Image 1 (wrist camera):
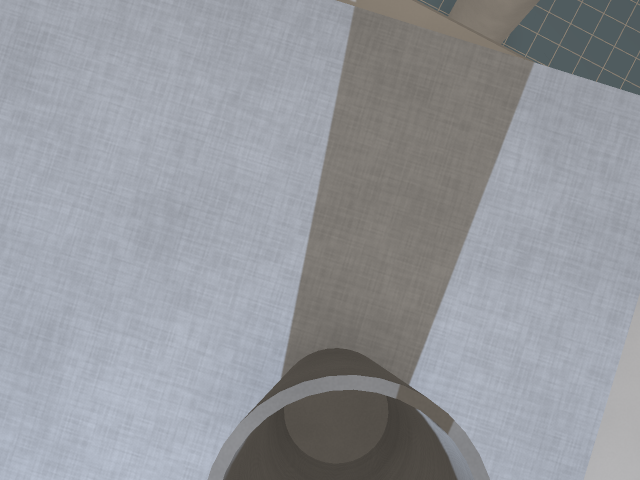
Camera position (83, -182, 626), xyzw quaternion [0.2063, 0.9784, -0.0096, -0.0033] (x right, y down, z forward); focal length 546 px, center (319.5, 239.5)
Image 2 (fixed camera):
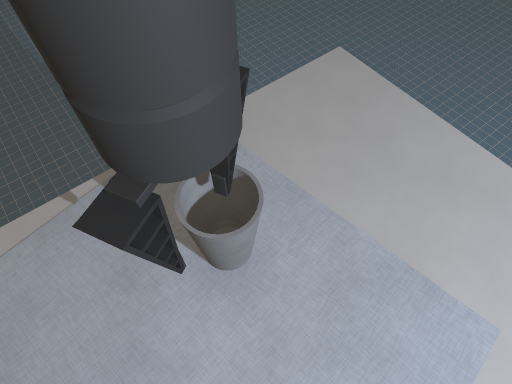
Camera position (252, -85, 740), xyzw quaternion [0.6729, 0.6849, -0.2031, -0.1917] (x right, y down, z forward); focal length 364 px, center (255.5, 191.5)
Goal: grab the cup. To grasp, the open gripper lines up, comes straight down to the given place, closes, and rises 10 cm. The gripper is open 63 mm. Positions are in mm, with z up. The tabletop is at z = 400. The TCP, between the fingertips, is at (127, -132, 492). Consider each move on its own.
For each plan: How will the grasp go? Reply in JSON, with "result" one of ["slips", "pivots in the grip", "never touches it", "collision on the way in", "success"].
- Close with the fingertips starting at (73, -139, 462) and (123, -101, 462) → {"result": "collision on the way in"}
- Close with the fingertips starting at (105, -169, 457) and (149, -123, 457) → {"result": "slips"}
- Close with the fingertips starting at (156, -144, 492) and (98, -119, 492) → {"result": "success"}
